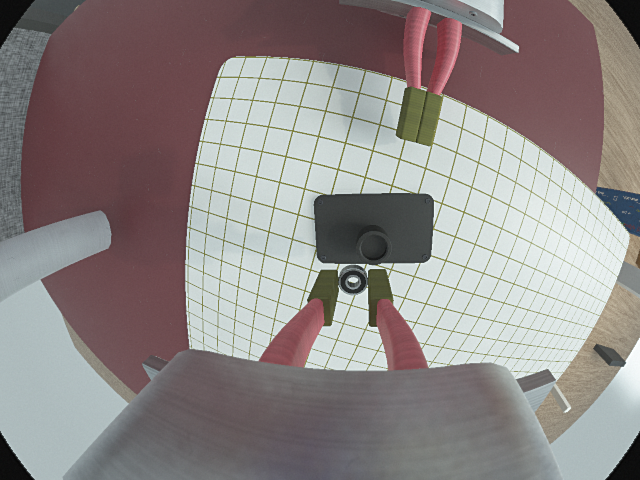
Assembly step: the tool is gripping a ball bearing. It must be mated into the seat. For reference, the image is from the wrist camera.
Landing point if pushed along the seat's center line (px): [354, 262]
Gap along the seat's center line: 26 mm
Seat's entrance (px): [374, 248]
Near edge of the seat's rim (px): [373, 235]
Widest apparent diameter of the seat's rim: 26 px
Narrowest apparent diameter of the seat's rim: 25 px
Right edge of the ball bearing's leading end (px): [367, 277]
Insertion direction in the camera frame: [0.17, -0.26, 0.95]
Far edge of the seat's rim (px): [374, 260]
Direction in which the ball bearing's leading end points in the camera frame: [0.13, -0.25, 0.96]

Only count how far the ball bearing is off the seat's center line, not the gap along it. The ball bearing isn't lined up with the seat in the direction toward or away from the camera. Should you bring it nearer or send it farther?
Nearer

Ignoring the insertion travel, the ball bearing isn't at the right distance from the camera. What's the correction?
Bring it closer to the camera.
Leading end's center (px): [353, 277]
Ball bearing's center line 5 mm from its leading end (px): [353, 281]
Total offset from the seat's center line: 17 mm
